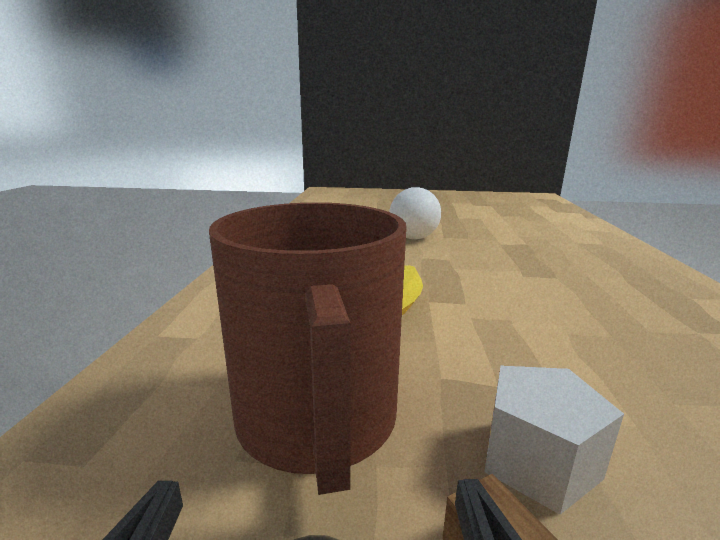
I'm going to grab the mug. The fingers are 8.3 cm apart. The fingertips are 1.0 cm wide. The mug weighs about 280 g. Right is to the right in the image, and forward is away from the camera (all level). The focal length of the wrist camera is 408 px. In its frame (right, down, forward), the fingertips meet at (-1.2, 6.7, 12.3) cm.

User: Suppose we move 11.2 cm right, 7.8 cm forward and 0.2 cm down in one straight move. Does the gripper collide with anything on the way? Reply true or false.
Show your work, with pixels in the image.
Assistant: Path of the gripper's tip: (319, 492) to (565, 356)
Height above the table: 4.5 cm to 4.3 cm
After 4.6 cm, a finger hits the mug at (314, 421).
Answer: true
